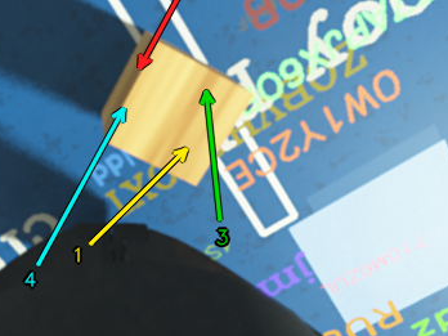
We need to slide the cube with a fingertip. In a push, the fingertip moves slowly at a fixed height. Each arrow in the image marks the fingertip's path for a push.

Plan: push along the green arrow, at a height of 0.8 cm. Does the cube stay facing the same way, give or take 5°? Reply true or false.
false
